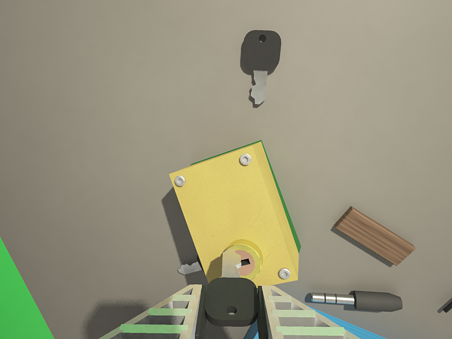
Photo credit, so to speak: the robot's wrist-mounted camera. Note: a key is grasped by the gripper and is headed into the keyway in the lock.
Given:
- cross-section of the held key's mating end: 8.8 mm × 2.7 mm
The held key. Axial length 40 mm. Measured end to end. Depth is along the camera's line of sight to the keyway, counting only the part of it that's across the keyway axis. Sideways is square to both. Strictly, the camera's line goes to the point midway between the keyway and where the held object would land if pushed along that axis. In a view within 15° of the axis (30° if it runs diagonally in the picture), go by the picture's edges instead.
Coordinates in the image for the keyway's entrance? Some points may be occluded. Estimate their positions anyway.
[241, 263]
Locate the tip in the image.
[231, 250]
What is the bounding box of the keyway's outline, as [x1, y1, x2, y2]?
[232, 258, 250, 267]
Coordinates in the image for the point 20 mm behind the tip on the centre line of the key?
[231, 281]
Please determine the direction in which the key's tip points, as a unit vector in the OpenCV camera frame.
[0.02, -0.43, 0.90]
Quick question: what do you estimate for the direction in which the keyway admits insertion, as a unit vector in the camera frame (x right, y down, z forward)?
[0.25, -0.16, 0.96]
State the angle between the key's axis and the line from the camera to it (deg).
40.6
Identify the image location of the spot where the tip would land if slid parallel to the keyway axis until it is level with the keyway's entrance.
[236, 242]
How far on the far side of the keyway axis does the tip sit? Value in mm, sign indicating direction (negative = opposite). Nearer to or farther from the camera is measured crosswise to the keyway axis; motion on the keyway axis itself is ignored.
-9.4
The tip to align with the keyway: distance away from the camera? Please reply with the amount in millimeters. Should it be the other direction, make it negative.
9.4
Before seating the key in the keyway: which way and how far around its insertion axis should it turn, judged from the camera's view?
counterclockwise 21.6°
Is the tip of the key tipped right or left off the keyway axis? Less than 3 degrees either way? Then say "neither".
left
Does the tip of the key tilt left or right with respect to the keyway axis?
left
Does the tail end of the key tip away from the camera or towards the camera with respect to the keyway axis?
away
